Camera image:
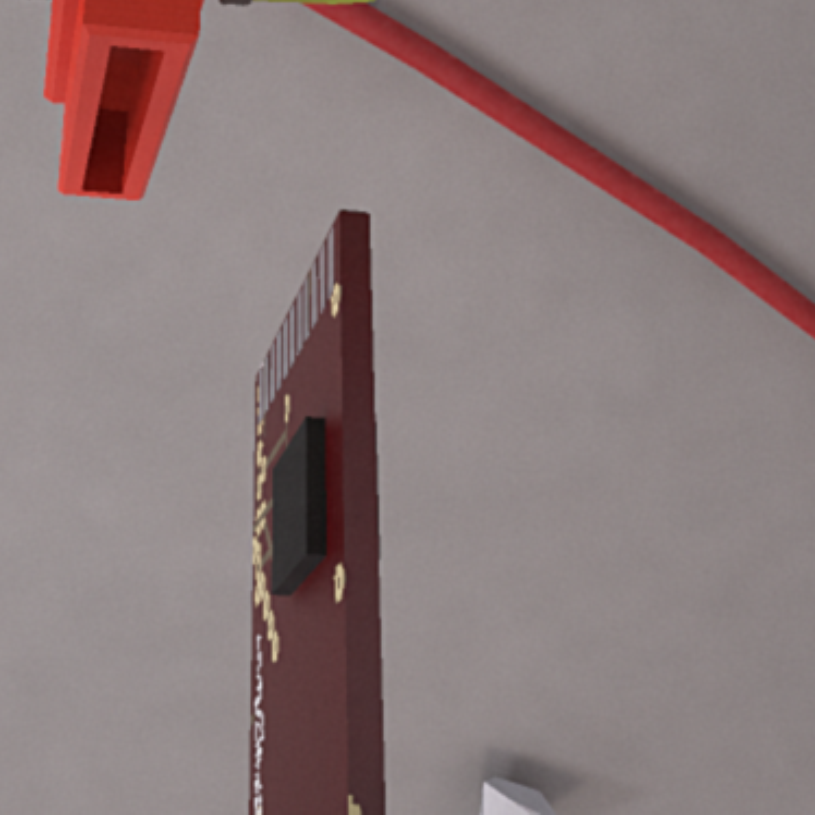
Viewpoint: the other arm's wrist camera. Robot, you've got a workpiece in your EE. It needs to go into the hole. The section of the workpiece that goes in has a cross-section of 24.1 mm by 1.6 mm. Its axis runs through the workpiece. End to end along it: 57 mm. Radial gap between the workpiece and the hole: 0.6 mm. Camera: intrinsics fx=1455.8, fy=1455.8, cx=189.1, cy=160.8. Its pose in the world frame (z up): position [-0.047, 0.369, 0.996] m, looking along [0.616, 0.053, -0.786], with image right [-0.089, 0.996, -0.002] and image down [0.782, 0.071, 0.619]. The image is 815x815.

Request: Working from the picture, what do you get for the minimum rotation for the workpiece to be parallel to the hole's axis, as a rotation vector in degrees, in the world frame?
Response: [0, 11, 0]

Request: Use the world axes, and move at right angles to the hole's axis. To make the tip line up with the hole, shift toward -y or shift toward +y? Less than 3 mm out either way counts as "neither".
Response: -y

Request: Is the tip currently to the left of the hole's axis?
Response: No

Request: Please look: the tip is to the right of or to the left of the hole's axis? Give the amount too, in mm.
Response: Right, 11.5 mm

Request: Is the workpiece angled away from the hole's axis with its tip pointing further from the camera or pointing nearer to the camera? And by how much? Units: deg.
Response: Further, 11°

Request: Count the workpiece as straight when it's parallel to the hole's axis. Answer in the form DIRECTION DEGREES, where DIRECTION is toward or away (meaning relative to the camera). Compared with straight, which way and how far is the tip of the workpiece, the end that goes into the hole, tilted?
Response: away 11

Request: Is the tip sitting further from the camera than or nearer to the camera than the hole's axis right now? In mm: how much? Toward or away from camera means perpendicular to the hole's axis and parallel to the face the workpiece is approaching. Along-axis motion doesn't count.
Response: Further, 2.0 mm

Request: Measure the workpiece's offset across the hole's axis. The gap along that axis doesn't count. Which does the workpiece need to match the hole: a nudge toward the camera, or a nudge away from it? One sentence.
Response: It needs a nudge toward the camera.

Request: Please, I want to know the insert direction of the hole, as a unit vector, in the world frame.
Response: [-0.55, 0.00, -0.84]

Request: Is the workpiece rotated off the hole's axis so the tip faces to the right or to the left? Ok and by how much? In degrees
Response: Left, 1°

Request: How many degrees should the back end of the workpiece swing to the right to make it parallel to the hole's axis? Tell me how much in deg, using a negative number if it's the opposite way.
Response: -1
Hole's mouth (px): [117, 130]
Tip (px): [305, 301]
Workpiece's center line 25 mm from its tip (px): [306, 762]
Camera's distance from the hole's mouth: 8.6 cm
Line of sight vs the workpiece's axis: 66°
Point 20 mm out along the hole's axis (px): [93, 473]
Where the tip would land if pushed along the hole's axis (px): [309, 150]
